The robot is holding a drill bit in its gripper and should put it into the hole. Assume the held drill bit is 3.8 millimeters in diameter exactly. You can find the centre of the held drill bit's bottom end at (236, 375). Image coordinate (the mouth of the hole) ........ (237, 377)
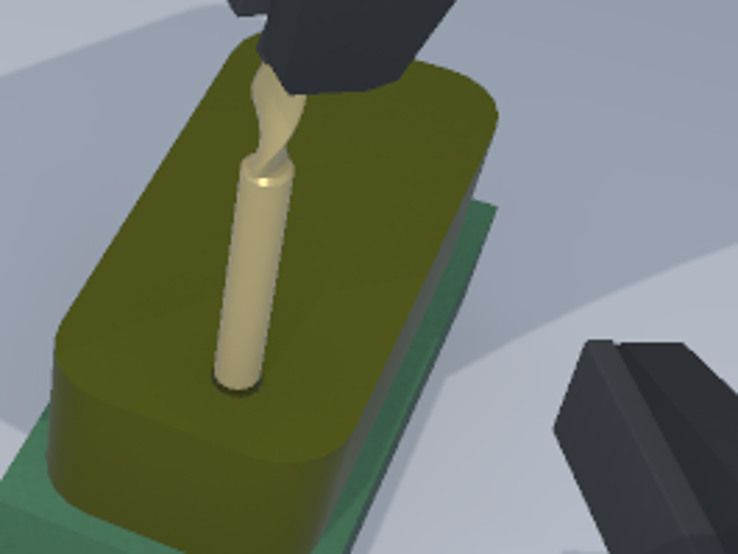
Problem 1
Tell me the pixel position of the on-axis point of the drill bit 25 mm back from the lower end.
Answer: (271, 139)
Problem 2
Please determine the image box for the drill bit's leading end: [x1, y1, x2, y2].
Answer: [213, 358, 259, 392]
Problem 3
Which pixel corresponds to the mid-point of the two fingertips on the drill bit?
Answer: (292, 33)
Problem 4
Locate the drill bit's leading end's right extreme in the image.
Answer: (259, 378)
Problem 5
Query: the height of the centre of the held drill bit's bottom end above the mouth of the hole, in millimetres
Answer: 0.2 mm
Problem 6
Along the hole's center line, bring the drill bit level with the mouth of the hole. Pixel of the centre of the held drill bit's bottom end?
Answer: (236, 376)
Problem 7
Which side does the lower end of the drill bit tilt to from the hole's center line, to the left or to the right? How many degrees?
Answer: right, 2.4 deg
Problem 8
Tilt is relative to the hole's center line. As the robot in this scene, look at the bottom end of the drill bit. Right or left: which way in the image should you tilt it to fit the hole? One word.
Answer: left
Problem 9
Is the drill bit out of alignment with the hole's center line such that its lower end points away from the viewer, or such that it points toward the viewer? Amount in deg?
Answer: toward, 0.7 deg
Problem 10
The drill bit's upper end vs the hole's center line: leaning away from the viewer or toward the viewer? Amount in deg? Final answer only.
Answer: away, 0.7 deg
